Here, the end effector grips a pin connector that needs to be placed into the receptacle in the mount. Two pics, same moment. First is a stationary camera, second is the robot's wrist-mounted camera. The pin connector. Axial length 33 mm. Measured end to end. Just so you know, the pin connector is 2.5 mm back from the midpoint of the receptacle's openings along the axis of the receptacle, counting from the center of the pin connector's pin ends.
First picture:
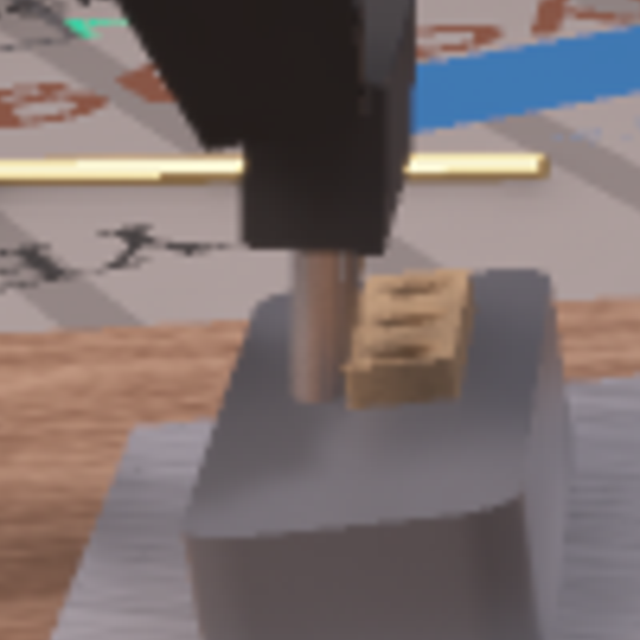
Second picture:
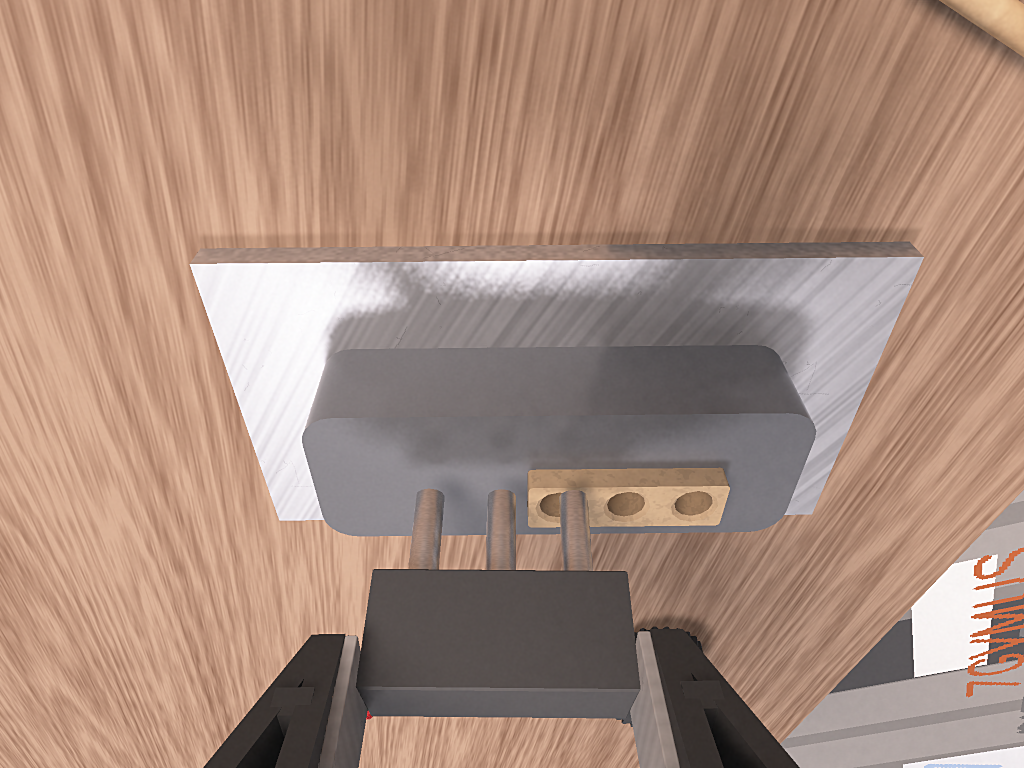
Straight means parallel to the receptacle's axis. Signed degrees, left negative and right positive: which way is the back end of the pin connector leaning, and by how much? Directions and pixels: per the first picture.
+9°
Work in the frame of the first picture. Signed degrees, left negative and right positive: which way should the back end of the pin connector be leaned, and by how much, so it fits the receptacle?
-9°
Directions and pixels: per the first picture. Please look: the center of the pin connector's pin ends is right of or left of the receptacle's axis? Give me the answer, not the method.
Left
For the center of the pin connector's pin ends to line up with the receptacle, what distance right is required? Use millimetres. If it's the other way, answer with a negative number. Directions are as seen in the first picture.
8.5
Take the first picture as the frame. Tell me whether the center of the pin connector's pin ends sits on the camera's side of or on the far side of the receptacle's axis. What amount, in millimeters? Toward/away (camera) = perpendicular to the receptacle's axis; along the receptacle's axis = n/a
Camera's side, 21.2 mm
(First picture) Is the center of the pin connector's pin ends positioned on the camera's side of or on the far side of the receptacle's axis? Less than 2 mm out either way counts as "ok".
Camera's side
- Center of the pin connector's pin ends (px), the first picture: (326, 358)
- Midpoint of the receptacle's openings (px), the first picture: (408, 316)
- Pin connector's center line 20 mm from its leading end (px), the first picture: (330, 160)
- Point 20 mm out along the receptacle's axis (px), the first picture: (379, 125)
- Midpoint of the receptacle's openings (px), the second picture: (626, 507)
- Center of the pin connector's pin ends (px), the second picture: (501, 496)
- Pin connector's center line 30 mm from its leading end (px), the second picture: (498, 683)
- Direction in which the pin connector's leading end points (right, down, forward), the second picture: [0.01, -0.76, 0.65]
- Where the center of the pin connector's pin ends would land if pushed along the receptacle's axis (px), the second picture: (501, 485)
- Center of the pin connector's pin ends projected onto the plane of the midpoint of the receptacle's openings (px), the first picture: (330, 383)
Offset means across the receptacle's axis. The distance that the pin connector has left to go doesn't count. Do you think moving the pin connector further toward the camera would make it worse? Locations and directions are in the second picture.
Yes
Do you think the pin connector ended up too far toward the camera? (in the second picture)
Yes
